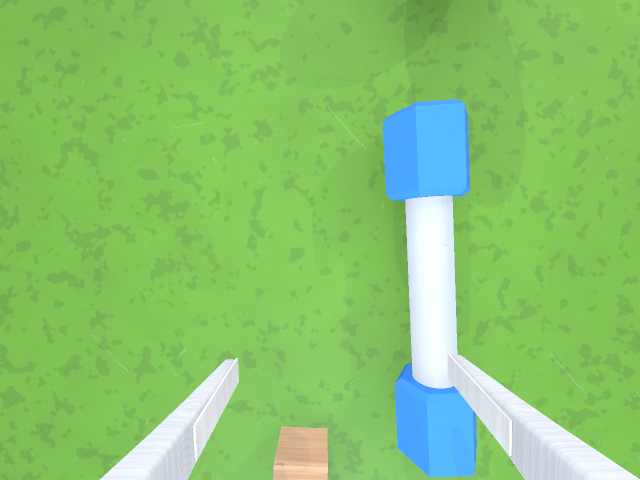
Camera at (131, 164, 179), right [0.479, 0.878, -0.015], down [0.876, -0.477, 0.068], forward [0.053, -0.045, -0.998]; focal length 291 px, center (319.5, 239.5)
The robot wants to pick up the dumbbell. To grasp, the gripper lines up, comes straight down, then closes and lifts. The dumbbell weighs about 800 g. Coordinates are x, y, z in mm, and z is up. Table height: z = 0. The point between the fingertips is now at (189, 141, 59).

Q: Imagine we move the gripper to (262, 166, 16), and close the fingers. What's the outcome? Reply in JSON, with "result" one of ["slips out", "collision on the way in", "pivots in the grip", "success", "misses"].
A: {"result": "pivots in the grip"}

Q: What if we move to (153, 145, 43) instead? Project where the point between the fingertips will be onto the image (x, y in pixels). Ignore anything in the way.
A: (312, 279)

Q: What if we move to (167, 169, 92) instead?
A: (394, 316)

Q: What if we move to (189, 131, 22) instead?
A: (323, 341)
